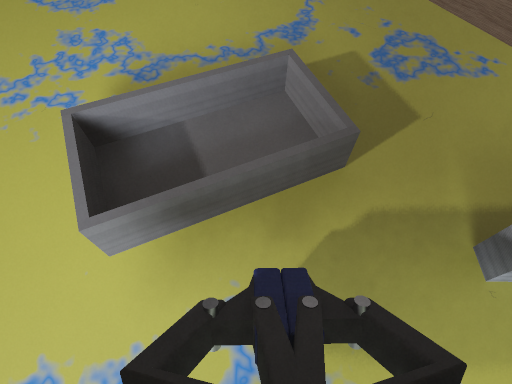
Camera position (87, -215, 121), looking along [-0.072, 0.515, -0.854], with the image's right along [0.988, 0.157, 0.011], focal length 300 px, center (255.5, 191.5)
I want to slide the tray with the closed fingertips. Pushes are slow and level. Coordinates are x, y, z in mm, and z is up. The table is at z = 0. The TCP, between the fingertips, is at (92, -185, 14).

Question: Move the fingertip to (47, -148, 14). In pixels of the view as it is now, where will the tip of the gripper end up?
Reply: (185, 178)

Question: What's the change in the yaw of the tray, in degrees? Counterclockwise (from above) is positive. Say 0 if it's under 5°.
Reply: -17

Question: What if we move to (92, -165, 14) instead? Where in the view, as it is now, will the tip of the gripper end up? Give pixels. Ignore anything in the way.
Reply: (285, 229)
